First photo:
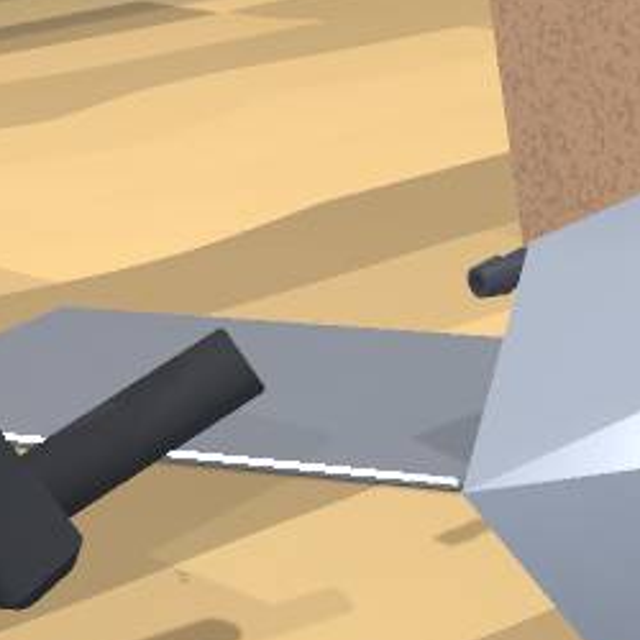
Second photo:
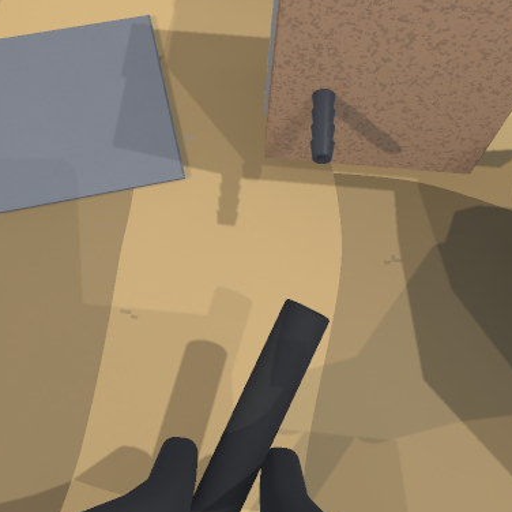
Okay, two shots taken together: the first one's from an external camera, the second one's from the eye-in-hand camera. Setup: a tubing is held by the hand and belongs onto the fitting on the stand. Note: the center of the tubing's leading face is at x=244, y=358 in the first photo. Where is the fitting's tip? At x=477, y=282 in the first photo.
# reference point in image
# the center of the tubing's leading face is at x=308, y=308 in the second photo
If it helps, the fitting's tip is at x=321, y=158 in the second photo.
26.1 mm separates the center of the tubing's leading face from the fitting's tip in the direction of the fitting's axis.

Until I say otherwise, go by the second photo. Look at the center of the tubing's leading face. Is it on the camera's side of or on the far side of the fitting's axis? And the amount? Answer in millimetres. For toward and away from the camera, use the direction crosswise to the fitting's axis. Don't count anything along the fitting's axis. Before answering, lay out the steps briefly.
The second photo: leading end at x=308, y=308, fitting at x=321, y=158
The first photo: leading end at x=244, y=358, fitting at x=477, y=282
Let g be the gap along the axis, d the offset away from the second photo's camera, and s the offset to the right in the second photo
s ≈ -1.3 mm
In the second photo it looks 22.2 mm out along the axis: 0.85 g + 0.53 d = 22.2
In the first photo it looks -0.2 mm across the axis (down is positive): 0.98 d + 0.22 s = -0.2
Solving: g = 26.1 mm, d = 0.1 mm
Answer: far side, 0.1 mm
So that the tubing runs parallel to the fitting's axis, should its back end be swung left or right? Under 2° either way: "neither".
right
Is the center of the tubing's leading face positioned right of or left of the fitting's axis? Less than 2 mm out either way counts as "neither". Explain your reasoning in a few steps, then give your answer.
Leading end at x=308, y=308, fitting at x=321, y=158
Gap along the axis ≈ 26.1 mm
Pushed straight on, it lands at x=313, y=159
Its miss has a component of 8.1 px left
Scale that way ≈ 6.05 px/mm
Offset = 8.1 / 6.05 = 1.3 mm
Answer: neither
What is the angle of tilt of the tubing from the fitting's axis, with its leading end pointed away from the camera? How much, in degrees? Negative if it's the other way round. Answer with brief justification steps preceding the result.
If it were straight, the tubing would be seen about 71° from end-on
It's seen about 94° from end-on
Its back end leans 94 - 71 = 23° away from the camera, so its leading end points towards the camera
Answer: -23
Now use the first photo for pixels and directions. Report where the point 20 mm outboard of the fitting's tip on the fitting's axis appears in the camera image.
x=308, y=338
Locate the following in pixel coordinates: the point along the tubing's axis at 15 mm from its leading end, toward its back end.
x=102, y=449
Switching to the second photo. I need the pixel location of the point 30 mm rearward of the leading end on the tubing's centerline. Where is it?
x=221, y=493
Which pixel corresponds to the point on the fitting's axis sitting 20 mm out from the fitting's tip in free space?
x=318, y=270
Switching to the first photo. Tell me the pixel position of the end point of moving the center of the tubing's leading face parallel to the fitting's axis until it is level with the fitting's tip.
x=469, y=283
